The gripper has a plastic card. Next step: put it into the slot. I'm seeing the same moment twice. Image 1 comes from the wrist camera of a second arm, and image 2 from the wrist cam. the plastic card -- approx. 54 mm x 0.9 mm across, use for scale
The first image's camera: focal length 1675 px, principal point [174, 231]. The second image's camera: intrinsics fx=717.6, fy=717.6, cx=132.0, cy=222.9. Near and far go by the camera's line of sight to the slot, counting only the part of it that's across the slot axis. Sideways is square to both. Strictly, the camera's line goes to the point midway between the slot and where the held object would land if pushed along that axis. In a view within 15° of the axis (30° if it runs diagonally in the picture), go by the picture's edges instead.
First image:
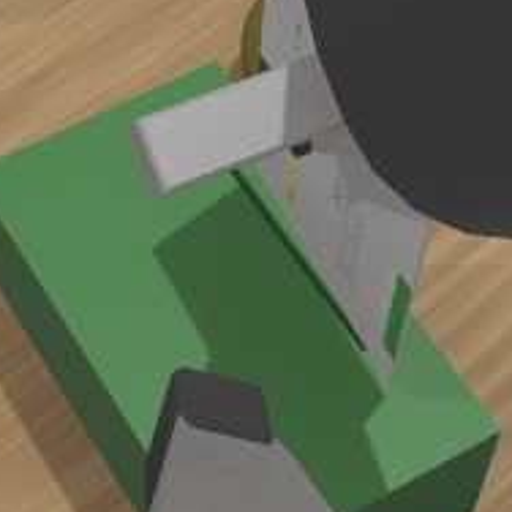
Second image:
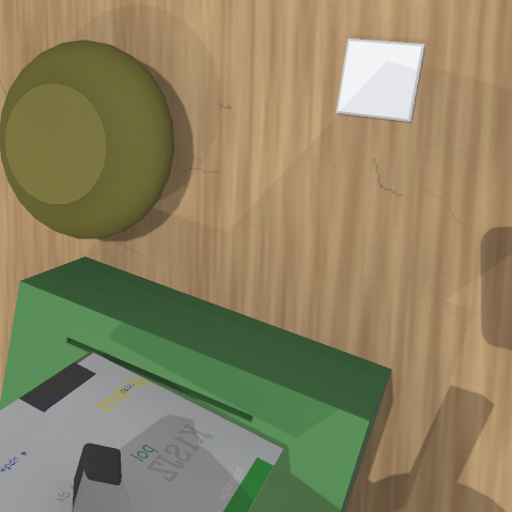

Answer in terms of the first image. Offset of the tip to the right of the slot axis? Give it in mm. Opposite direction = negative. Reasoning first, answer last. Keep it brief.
Tip at [319, 267], slot at [287, 242]
Gap along the axis ≈ 4.6 mm
Pushed straight in, it lands at [317, 280]
Its miss has a component of 33.7 px to the right
Scale that way ≈ 5.29 px/mm
Offset = 33.7 / 5.29 = 6.4 mm
=> +6.4
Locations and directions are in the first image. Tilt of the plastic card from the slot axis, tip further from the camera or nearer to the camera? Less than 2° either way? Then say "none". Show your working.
If it were straight, the plastic card would be seen about 33° from end-on
It's seen about 32° from end-on
Its tail end leans 33 - 32 = 1° nearer to the camera, so its tip points further from the camera
=> none
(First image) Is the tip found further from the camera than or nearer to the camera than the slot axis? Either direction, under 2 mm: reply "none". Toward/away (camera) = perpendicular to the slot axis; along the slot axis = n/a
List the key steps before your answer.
The first image: tip at [319, 267], slot at [287, 242]
The second image: tip at [181, 398], slot at [153, 377]
Let g be the gap along the axis, d the offset away from the first image's camera, and s the offset to the right in the first image
s ≈ 6.4 mm
In the first image it looks -4.1 mm out along the axis: 0.56 g + 0.83 d - 0.01 s = -4.1
In the second image it looks 8.3 mm across the axis (down is positive): -1.0 d + 0.06 s = 8.3
Solving: g = 4.5 mm, d = -7.9 mm
=> Nearer
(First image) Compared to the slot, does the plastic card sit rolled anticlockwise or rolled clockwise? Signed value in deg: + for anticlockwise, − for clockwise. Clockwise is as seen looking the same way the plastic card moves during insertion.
-5
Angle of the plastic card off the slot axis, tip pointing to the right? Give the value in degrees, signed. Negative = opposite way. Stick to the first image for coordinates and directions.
-1
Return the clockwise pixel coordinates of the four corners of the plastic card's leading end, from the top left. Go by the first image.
[254, 165], [259, 164], [388, 377], [384, 379]
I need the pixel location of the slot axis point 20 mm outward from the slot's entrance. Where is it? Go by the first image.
[293, 180]
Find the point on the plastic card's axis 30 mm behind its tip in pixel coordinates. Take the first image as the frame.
[333, 175]
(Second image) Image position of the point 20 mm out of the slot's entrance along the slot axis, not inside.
[117, 406]
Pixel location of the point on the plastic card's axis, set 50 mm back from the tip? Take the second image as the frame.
[81, 499]
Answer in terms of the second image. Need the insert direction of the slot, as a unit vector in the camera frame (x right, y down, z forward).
[0.46, -0.15, 0.87]
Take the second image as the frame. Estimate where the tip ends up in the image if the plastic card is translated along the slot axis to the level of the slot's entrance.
[188, 391]
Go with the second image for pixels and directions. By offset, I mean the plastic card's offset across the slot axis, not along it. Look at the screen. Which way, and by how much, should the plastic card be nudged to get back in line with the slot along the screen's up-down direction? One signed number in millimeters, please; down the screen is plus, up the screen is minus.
-8.5 mm
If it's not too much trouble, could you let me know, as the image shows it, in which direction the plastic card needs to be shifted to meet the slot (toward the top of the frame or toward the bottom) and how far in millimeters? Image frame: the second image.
Toward the top of the frame, 8.5 mm
